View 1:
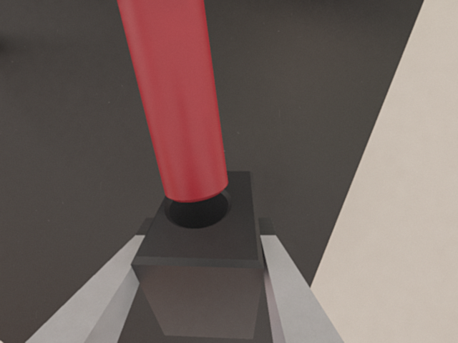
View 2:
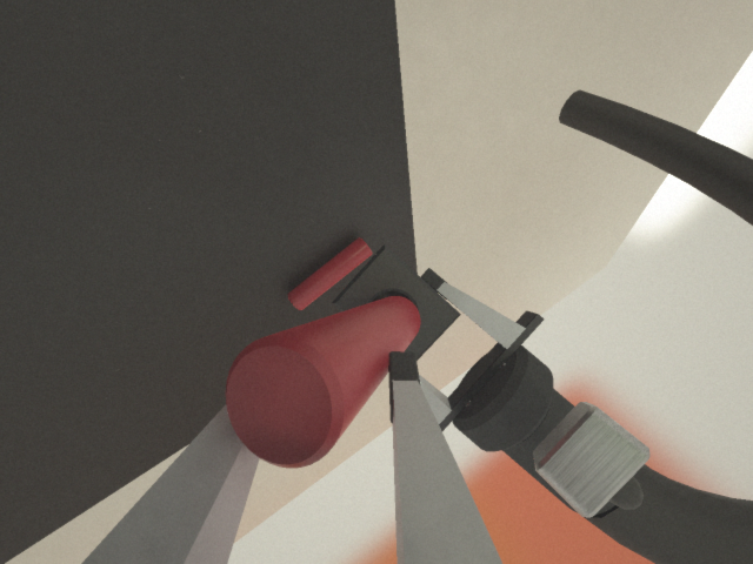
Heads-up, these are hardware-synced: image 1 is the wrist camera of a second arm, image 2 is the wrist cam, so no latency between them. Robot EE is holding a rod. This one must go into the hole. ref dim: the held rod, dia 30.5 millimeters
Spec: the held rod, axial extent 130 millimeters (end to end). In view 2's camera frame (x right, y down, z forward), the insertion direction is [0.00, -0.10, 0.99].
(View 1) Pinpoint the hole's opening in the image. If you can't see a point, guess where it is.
(198, 203)

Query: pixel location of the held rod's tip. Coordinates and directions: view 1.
(197, 189)

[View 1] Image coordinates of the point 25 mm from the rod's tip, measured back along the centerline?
(188, 139)

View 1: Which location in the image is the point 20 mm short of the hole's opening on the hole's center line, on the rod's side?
(195, 171)

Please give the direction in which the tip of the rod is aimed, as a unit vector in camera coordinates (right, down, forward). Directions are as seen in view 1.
[0.12, 0.94, 0.31]

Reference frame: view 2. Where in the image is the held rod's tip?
(396, 320)

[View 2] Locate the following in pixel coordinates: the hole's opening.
(392, 315)

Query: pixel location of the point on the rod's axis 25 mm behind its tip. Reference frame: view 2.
(387, 326)

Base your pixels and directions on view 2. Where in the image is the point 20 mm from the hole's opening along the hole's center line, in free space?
(393, 322)

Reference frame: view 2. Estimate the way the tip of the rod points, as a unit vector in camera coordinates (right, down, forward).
[0.26, -0.03, 0.97]

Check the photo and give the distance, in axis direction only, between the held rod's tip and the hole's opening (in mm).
11

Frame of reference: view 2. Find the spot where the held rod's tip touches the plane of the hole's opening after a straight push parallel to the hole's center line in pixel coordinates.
(395, 316)

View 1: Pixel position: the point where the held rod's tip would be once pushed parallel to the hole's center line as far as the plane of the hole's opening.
(199, 205)

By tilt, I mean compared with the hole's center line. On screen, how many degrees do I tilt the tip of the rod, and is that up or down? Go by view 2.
4°, up

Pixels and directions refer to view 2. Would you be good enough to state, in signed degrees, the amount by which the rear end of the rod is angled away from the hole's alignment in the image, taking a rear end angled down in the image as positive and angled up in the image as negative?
-4°

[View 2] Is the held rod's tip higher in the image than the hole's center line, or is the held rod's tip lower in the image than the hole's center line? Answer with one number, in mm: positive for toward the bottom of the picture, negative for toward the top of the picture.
1

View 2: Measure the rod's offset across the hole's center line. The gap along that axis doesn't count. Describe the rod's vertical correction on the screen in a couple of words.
Move it up

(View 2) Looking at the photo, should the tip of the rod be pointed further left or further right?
It should be pointed further left.

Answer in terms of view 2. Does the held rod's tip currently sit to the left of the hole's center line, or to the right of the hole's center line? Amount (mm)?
2 mm right

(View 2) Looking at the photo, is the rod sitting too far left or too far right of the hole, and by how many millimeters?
Too far right, 2 mm
